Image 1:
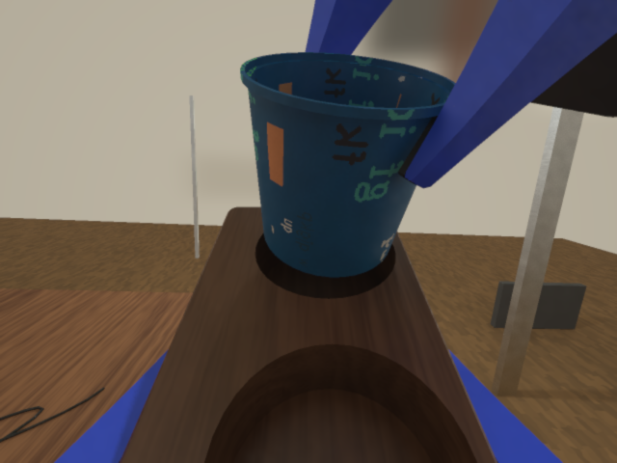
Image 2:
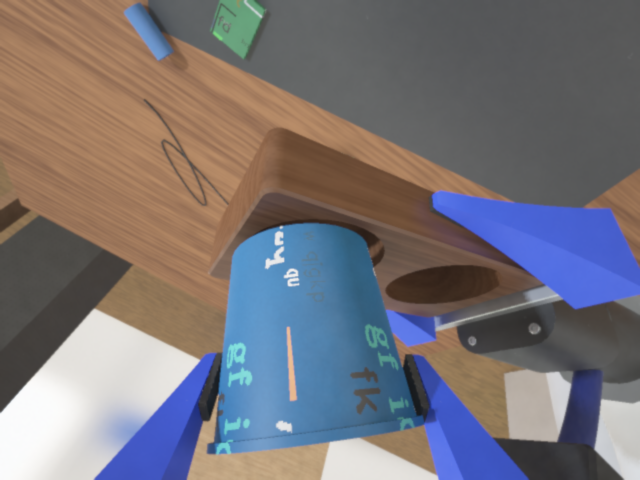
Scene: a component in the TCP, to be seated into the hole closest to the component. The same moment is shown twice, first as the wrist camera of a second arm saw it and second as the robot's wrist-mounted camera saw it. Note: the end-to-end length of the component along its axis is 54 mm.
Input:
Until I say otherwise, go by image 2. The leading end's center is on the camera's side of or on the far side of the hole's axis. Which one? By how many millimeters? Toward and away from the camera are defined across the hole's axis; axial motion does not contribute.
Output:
camera's side, 3.7 mm

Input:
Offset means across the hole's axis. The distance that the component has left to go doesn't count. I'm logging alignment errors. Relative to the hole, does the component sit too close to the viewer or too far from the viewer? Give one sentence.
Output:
It sits too close to the viewer.

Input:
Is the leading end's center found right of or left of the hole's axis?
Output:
left

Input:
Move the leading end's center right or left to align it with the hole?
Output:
right

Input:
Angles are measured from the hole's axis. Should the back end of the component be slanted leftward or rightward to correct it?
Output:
It should be slanted leftward.

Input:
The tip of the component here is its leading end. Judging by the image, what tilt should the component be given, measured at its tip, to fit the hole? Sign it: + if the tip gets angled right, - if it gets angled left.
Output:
6.7°

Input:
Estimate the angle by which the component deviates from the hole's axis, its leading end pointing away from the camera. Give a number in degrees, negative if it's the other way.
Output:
1.3
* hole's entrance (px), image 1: [324, 247]
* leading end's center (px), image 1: [327, 229]
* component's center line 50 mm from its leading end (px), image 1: [347, 88]
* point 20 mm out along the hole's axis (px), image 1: [326, 198]
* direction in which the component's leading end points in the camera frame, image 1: [-0.07, 0.77, 0.64]
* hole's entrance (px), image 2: [315, 256]
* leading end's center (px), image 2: [301, 260]
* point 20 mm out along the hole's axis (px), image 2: [314, 308]
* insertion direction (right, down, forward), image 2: [0.00, -0.88, 0.48]
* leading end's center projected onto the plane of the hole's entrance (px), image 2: [301, 251]
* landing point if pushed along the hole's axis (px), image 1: [326, 237]

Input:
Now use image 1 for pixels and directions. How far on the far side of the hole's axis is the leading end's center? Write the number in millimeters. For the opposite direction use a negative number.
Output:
6.2

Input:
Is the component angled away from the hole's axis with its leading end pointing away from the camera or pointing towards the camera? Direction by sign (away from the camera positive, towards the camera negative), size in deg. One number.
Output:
5.1
